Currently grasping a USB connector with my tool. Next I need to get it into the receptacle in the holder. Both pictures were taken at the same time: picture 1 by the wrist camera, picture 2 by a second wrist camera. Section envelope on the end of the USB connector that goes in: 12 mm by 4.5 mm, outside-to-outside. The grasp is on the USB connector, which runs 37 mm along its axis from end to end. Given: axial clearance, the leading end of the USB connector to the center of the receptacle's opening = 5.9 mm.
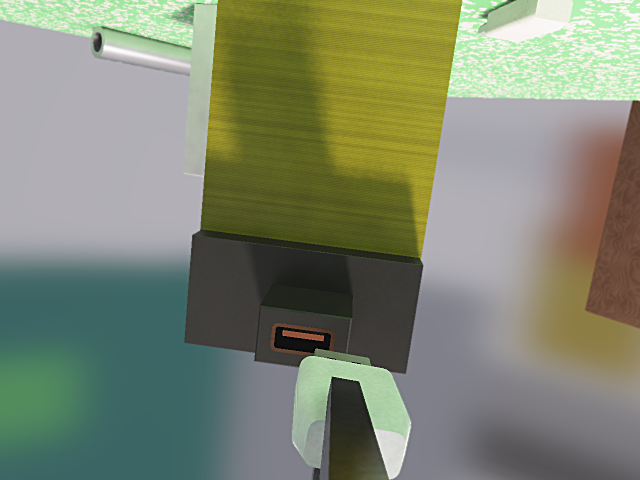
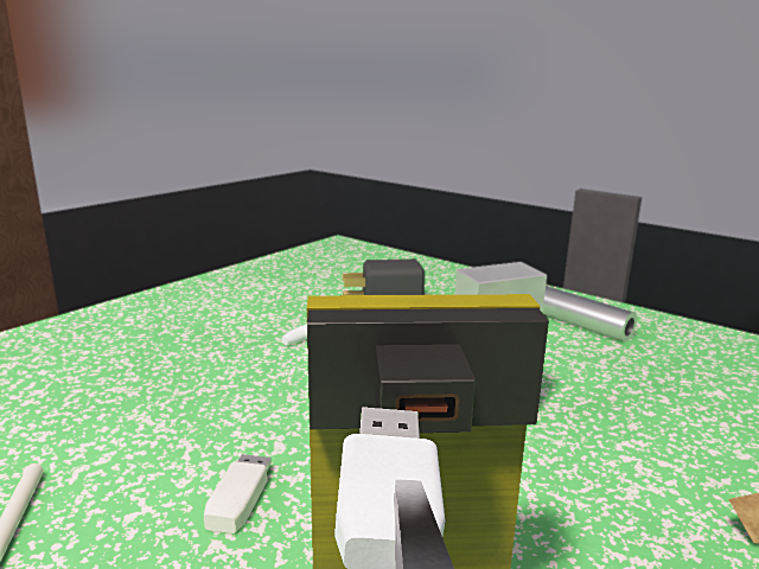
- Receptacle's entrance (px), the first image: [302, 340]
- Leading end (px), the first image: [340, 362]
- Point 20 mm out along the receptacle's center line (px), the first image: [291, 379]
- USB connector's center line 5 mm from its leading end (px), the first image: [341, 370]
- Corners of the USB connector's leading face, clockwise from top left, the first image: [315, 347], [369, 357], [365, 377], [311, 367]
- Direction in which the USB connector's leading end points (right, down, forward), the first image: [-0.02, -0.11, 0.99]
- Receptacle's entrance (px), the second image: [427, 407]
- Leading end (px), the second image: [389, 417]
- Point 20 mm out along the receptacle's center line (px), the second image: [441, 461]
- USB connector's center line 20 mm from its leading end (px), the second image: [389, 482]
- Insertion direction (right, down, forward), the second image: [-0.07, -0.34, 0.94]
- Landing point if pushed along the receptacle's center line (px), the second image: [386, 403]
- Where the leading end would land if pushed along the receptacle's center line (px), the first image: [341, 352]

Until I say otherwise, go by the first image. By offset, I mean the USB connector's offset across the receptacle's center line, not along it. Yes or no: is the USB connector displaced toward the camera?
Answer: No

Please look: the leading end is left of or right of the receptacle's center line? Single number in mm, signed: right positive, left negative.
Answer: 9.2

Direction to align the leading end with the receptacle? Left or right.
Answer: Left

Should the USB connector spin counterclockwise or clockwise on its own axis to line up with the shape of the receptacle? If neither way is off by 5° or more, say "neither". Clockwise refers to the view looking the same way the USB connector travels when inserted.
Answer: neither
